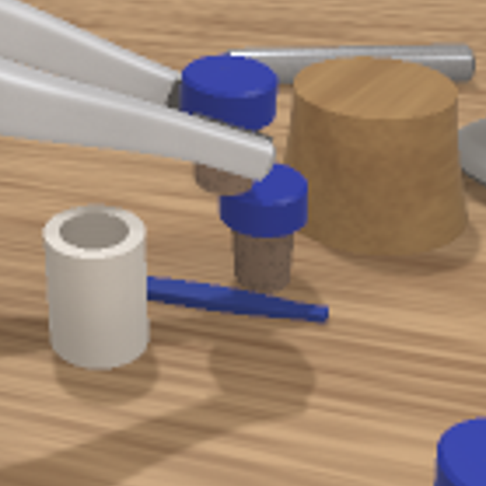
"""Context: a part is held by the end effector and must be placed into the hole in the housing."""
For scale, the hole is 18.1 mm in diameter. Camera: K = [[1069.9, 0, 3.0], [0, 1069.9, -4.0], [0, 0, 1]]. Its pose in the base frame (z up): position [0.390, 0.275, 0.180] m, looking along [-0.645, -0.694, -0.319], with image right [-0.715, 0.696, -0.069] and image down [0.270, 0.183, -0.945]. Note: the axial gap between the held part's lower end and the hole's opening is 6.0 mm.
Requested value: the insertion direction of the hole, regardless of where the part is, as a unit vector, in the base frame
[0.00, 0.00, -1.00]
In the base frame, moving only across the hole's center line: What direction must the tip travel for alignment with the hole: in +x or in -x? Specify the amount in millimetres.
+x, 33.5 mm
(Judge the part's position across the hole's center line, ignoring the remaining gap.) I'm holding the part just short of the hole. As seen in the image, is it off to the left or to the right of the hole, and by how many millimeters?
To the right, 34.1 mm
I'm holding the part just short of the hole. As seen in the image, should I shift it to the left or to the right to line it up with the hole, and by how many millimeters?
To the left, 34.1 mm
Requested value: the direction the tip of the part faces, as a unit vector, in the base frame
[0.00, -0.06, -1.00]
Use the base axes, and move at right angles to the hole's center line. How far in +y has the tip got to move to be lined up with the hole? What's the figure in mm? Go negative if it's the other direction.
-16.9
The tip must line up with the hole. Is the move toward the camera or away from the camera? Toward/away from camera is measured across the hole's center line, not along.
Toward
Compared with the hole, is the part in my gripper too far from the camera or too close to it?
It's too far from the camera.
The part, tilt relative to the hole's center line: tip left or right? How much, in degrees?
Left, 3°
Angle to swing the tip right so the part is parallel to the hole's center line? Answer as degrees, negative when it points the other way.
+3
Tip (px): [223, 180]
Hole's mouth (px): [94, 230]
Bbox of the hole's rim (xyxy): [59, 212, 128, 249]
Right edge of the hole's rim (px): [129, 230]
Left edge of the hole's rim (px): [59, 230]
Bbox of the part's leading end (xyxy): [194, 165, 253, 195]
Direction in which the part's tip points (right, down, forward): [0.03, 0.93, 0.36]
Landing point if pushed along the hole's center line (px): [223, 200]
